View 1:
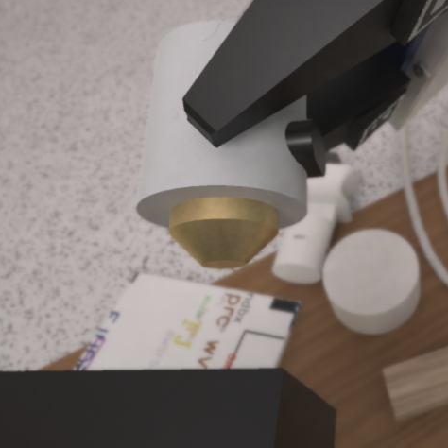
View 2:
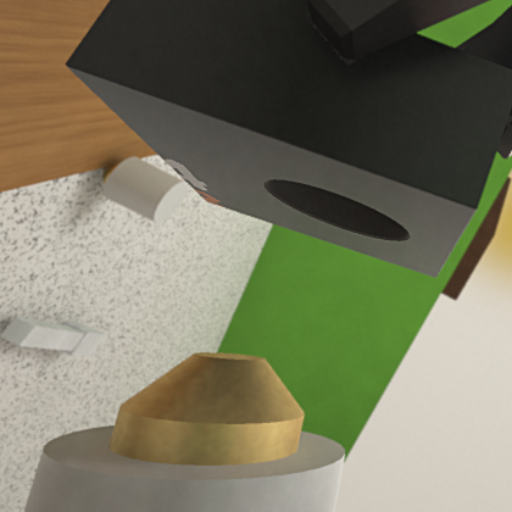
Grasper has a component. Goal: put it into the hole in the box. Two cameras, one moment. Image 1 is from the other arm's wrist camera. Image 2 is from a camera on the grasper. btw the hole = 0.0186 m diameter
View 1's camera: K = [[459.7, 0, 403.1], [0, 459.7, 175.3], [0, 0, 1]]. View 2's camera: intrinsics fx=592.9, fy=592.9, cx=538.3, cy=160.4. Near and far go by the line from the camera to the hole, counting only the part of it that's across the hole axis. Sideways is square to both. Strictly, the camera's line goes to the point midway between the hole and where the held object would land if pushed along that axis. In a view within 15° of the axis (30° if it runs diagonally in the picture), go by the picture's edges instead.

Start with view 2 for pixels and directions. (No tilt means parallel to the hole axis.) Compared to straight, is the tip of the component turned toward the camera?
Yes
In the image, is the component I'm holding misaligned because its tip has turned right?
No
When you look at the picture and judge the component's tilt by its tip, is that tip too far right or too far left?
The tip is too far left.
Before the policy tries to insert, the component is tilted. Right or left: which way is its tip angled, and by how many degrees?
Left, 12 degrees
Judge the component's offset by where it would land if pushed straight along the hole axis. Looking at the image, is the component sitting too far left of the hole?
Yes
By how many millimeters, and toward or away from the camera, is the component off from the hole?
4.3 mm toward the camera.
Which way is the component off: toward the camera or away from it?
Toward the camera, 4.3 mm.
